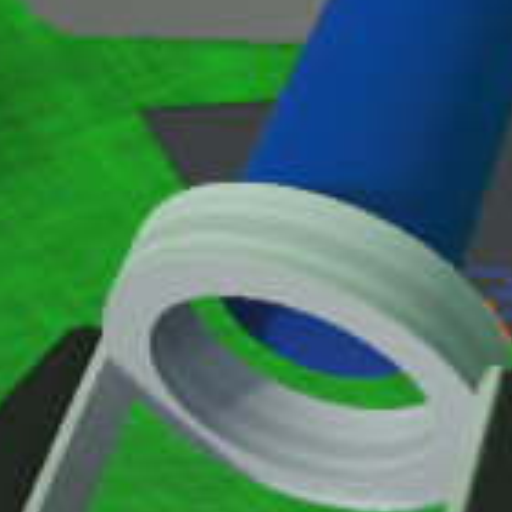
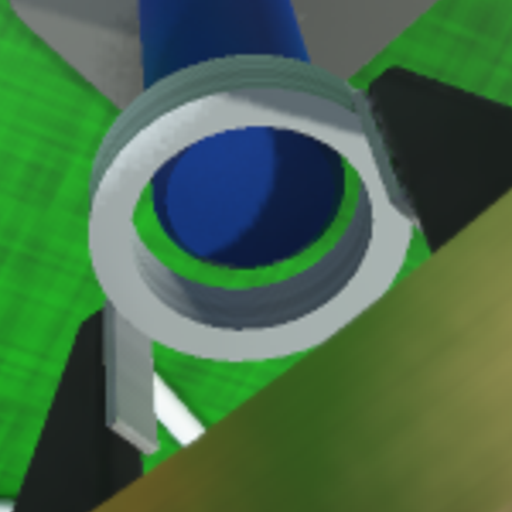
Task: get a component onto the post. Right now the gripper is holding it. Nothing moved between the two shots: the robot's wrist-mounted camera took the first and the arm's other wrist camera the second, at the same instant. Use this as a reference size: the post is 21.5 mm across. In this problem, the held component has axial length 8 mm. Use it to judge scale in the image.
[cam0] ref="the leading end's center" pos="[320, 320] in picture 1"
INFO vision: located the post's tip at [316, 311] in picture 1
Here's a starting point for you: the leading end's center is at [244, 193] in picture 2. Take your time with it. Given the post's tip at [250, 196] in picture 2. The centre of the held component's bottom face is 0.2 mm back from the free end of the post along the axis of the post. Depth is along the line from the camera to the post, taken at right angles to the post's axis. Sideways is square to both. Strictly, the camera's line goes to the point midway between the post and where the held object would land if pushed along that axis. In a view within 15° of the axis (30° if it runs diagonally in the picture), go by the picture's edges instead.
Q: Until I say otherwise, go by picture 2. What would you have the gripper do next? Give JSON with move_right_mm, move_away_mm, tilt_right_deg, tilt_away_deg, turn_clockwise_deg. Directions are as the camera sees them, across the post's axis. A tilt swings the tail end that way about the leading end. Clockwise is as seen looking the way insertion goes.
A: {"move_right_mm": 0.5, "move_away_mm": 0.7, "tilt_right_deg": 0, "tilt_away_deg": 0, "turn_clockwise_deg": 0}
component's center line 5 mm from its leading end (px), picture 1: [302, 366]
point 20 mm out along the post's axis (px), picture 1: [245, 509]
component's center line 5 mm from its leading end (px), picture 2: [249, 217]
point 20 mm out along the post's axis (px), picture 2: [270, 300]
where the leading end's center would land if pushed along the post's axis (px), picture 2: [244, 192]
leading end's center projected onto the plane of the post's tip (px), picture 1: [320, 318]
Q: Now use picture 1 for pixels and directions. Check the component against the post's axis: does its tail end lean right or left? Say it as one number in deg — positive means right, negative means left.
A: 0
